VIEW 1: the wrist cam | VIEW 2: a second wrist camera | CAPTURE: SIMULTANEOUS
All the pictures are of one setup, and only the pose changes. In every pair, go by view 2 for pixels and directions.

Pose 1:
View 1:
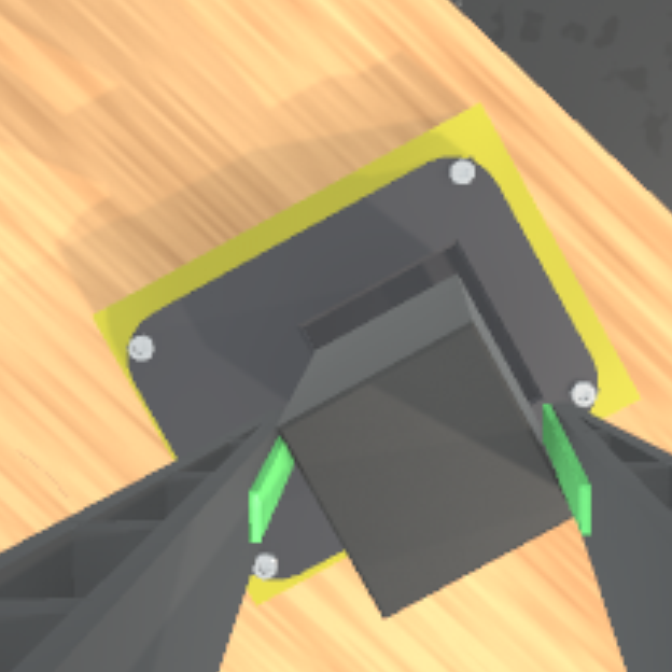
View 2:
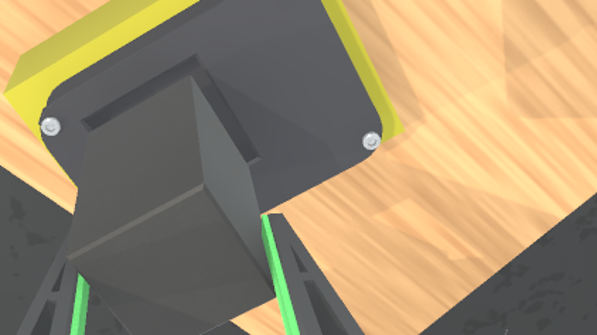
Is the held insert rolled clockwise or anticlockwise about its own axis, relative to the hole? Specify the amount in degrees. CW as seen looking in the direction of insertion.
0°

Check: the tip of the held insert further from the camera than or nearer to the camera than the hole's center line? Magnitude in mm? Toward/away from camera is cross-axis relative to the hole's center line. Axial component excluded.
nearer, 2.0 mm
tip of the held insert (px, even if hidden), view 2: [170, 148]
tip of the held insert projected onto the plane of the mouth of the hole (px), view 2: [169, 134]

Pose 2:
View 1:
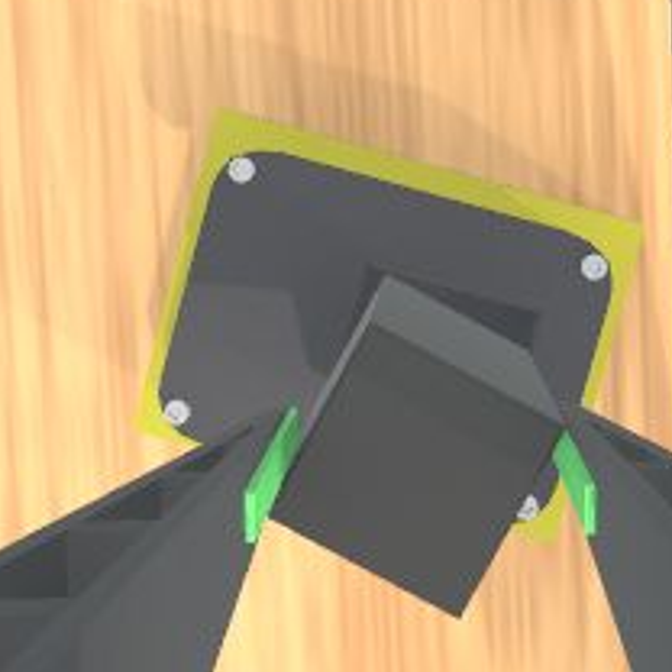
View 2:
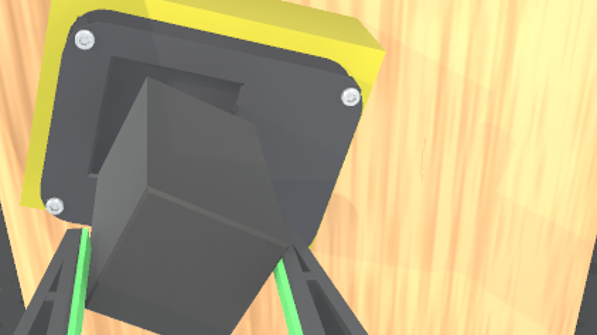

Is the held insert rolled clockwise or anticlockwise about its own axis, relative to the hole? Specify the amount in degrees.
clockwise, 13°

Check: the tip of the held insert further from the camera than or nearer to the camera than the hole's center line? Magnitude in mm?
further, 0.5 mm
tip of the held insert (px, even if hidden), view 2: [175, 148]
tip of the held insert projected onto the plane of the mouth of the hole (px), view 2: [173, 132]

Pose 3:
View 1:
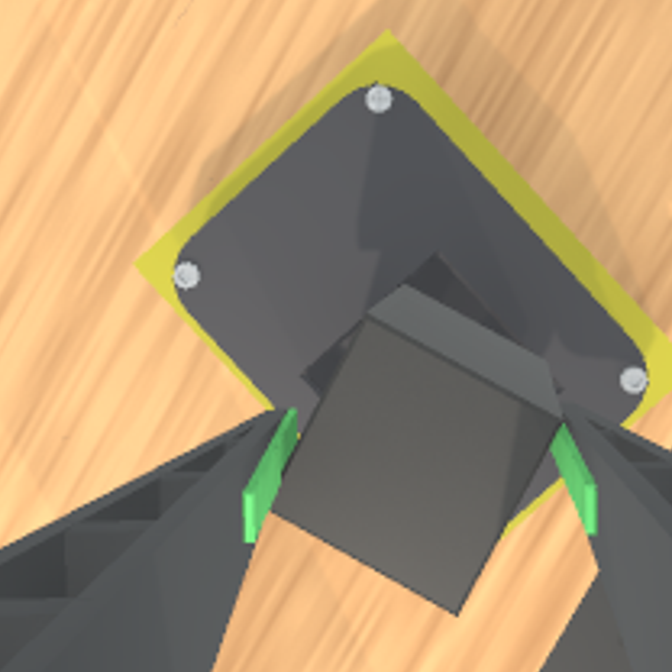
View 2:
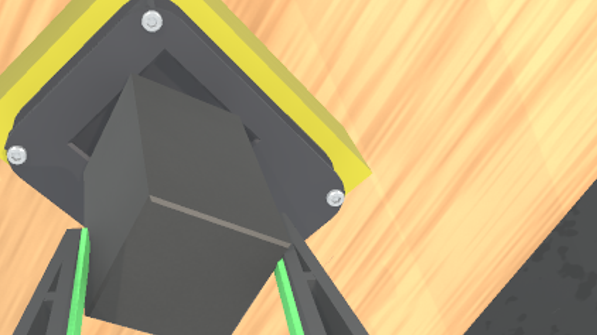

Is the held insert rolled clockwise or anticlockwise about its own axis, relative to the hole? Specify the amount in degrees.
anticlockwise, 20°

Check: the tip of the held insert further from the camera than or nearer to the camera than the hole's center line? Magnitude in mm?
nearer, 1.4 mm
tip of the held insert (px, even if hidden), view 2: [160, 142]
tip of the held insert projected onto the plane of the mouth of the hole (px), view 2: [160, 138]

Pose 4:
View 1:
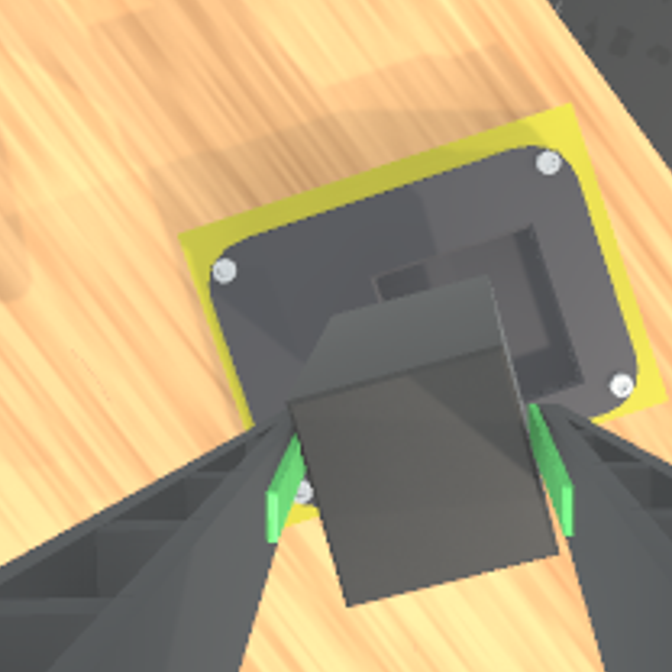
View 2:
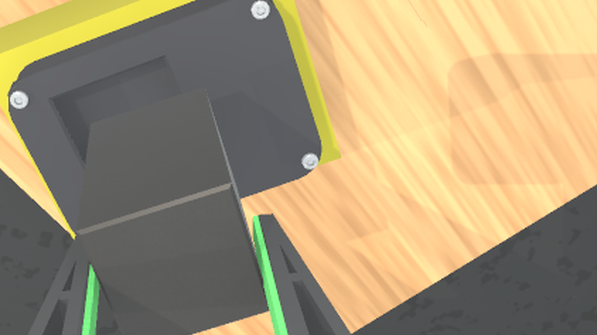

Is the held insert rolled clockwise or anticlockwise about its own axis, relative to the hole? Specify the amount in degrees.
clockwise, 3°

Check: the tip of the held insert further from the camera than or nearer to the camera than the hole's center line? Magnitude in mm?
nearer, 4.6 mm
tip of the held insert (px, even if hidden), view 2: [166, 155]
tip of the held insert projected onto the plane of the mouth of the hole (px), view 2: [164, 118]

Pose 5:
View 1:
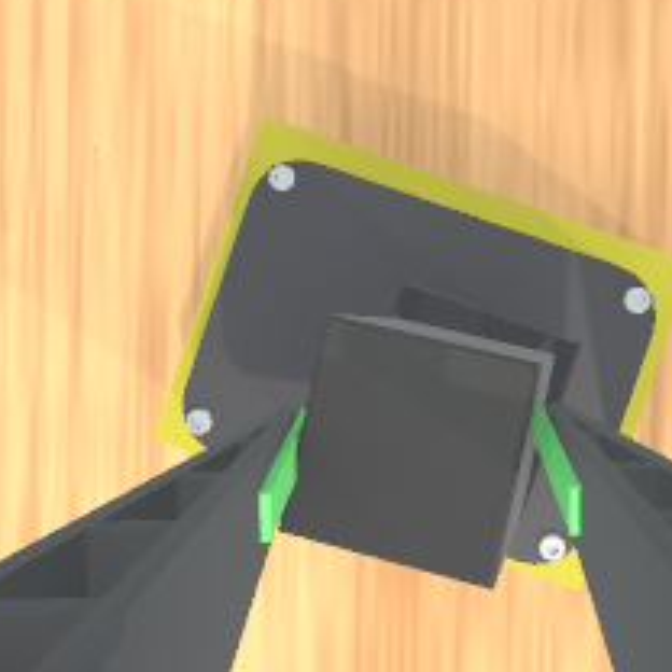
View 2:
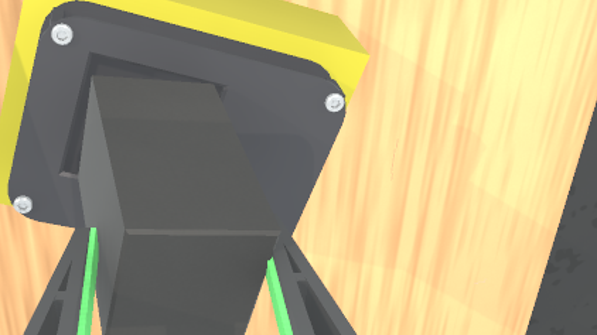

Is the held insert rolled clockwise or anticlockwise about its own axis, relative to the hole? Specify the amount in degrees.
anticlockwise, 7°

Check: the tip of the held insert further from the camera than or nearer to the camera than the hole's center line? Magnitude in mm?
nearer, 2.6 mm
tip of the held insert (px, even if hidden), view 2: [143, 130]
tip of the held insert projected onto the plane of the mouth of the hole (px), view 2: [143, 123]

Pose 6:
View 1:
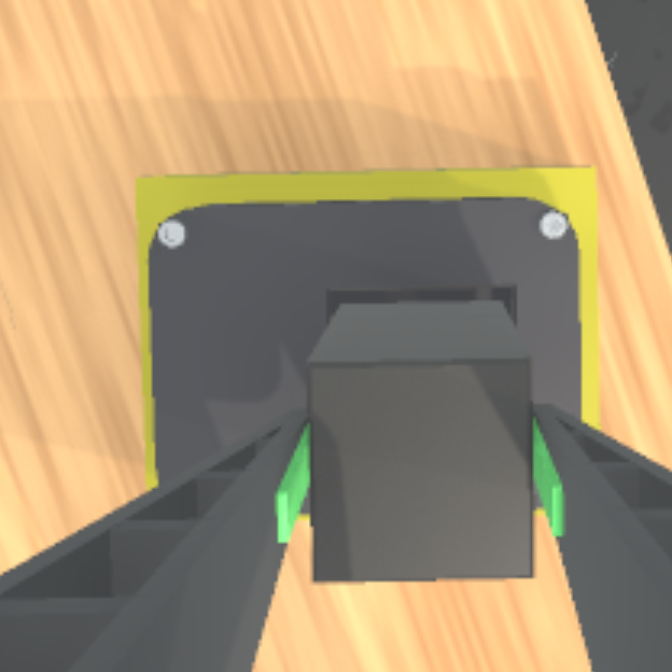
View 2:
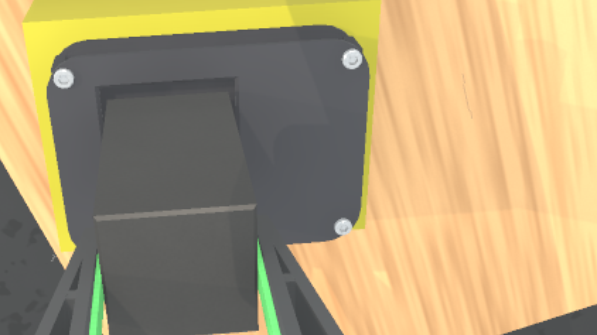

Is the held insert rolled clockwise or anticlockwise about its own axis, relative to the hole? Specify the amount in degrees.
0°

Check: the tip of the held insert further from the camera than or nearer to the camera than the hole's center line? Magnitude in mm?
0.0 mm
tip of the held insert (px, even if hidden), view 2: [171, 148]
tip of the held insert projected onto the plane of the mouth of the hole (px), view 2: [171, 145]
